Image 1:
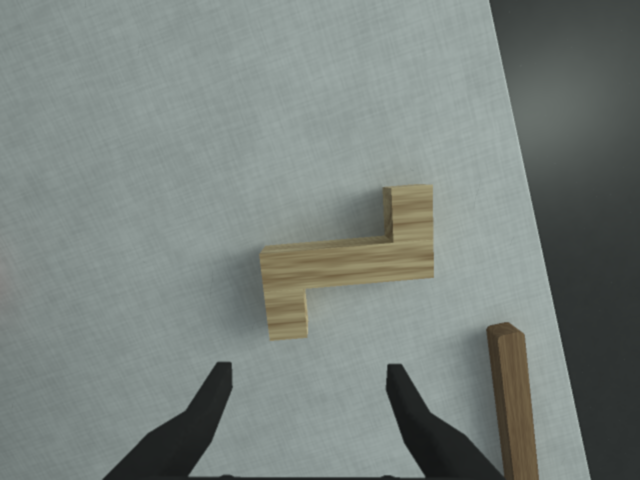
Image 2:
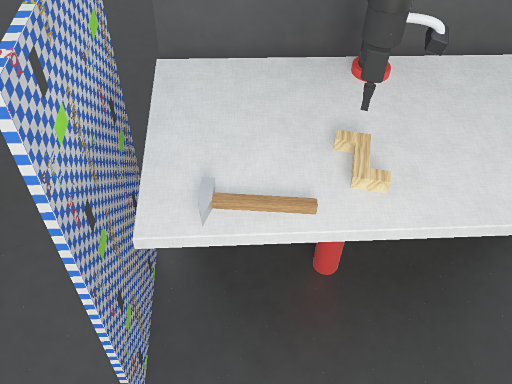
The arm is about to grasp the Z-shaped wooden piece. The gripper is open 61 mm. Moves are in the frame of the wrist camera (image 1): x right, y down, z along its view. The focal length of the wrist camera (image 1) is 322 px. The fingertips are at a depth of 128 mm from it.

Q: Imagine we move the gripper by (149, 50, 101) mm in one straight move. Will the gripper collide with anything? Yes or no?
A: No

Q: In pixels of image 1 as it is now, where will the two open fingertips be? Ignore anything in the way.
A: (481, 386) and (566, 387)

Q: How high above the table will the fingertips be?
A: 49 mm
